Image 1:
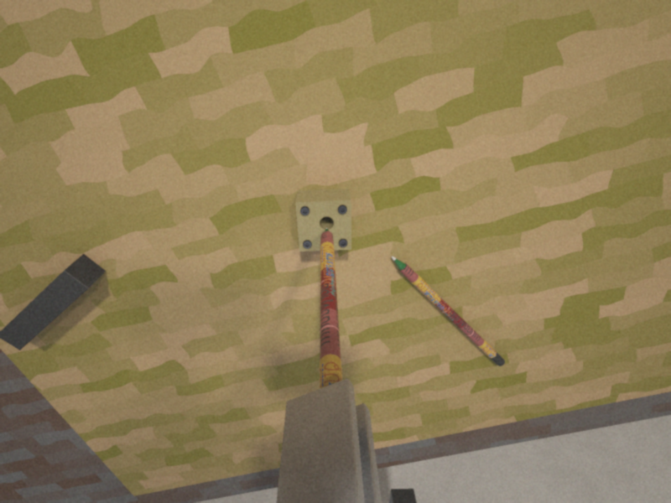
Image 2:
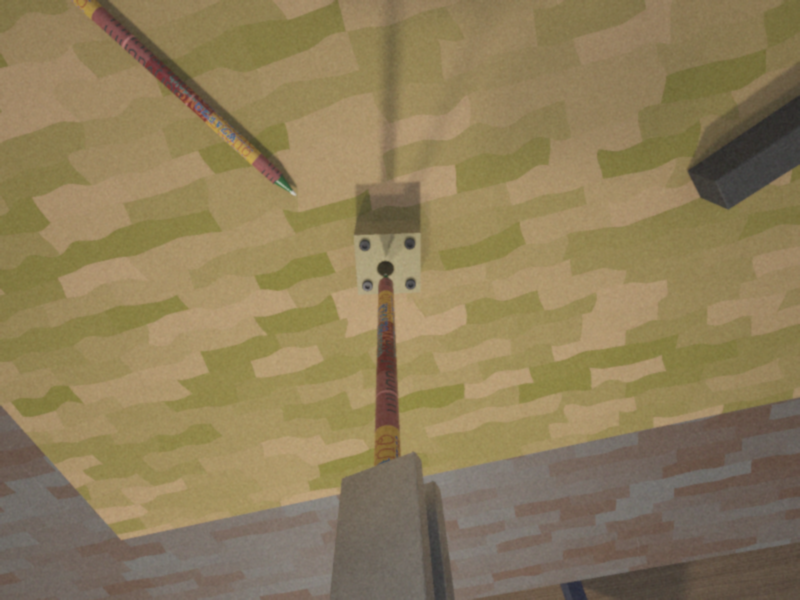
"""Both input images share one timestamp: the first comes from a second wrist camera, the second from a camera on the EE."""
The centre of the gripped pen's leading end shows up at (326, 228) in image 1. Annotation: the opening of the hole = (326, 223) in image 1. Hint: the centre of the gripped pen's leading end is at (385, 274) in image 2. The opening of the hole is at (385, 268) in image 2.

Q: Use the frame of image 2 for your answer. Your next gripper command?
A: It's lined up and straight, so guide it straight in.
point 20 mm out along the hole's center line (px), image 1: (327, 237)
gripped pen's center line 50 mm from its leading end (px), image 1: (327, 269)
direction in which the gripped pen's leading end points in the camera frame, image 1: [-0.02, -0.47, 0.88]
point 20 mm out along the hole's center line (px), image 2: (385, 285)
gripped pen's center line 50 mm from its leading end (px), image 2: (386, 323)
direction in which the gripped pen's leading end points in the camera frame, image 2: [-0.02, -0.47, 0.88]
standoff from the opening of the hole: 7 mm
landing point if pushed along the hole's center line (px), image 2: (385, 268)
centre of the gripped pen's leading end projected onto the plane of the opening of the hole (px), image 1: (326, 223)
